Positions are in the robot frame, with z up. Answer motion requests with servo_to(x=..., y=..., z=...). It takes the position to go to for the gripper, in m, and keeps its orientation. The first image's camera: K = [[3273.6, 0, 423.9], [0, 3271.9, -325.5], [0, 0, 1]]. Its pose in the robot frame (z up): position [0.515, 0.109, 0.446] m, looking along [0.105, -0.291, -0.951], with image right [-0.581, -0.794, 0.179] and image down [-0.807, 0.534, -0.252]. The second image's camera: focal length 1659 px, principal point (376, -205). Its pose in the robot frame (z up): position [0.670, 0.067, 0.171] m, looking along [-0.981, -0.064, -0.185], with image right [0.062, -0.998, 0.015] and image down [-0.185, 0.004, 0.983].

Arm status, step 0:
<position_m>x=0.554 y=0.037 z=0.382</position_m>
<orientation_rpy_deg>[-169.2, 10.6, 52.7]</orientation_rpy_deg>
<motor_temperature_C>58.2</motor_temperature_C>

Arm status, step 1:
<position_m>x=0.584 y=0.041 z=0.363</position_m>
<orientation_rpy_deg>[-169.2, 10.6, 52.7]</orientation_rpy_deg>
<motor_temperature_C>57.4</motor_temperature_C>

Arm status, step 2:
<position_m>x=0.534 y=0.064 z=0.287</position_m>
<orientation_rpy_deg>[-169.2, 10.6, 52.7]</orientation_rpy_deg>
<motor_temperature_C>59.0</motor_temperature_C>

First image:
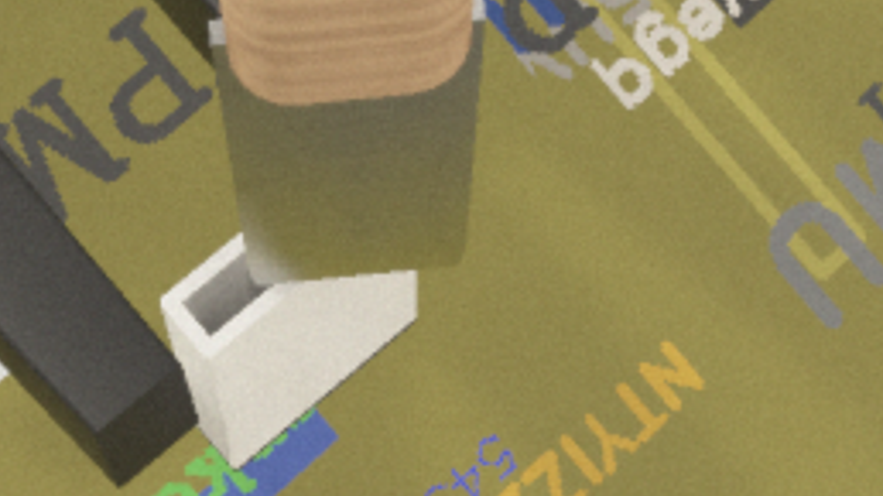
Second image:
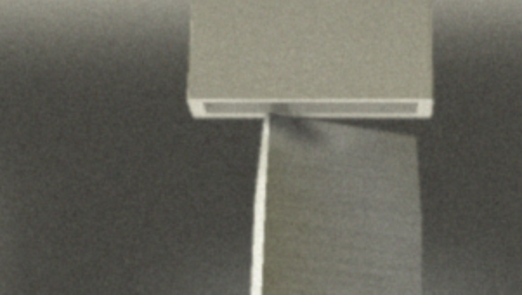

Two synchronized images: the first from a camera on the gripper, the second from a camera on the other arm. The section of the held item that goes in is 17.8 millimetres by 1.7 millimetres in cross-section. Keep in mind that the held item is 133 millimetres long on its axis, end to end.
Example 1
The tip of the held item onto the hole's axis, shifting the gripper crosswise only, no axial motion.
servo_to(x=0.539, y=0.067, z=0.285)
